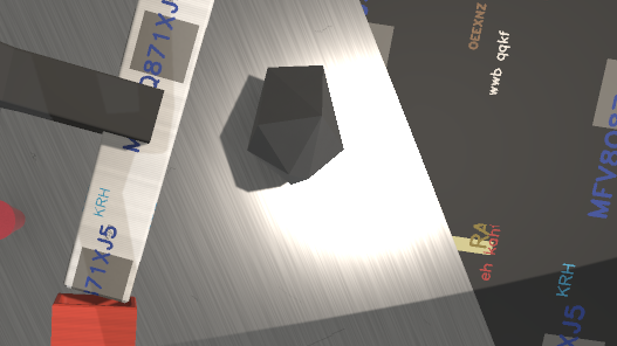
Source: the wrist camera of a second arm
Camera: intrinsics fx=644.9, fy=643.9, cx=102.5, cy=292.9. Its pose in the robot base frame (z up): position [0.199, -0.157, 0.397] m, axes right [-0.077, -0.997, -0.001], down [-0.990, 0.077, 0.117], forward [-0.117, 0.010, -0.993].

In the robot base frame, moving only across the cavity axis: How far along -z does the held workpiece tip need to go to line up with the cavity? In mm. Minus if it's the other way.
-0.1
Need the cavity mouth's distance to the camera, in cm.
15.6 cm
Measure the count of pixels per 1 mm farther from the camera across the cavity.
0.9
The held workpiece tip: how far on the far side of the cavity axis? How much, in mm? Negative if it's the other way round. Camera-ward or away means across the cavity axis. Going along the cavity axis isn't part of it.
0.1
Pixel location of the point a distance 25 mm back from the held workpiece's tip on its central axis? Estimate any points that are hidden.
(123, 190)
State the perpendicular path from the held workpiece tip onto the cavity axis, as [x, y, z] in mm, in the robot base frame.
[0.0, 0.0, 0.1]
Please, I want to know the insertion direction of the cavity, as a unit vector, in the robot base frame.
[-0.99, 0.12, -0.08]
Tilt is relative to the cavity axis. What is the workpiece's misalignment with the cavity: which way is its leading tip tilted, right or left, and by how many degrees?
Left, 13 degrees
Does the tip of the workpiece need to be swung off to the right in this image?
Yes.
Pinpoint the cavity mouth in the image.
(95, 300)
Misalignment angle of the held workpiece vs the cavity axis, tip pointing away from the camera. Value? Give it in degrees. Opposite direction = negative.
0
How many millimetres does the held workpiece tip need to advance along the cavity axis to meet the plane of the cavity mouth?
2.0 mm
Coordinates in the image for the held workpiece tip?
(96, 291)
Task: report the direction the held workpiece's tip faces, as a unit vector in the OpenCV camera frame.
[-0.26, 0.95, 0.19]
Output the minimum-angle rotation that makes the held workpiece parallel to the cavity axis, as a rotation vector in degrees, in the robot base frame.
[-1, 0, 12]
